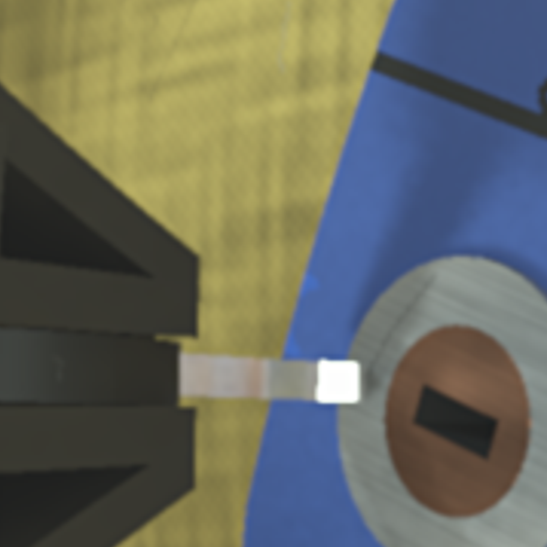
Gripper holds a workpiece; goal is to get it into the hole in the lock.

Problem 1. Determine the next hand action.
Tilt the workpiece's rear end 2° towards the camera, pivoting on its tip. Twist it 19° clockwise, as seen from its rear end. Shift the workpiece 2 mm down in the image and 9 mm towards the camera. Then slide it straight in.
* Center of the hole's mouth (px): (455, 421)
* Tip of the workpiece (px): (354, 382)
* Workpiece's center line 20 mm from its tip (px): (136, 372)
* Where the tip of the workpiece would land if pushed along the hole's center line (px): (356, 382)
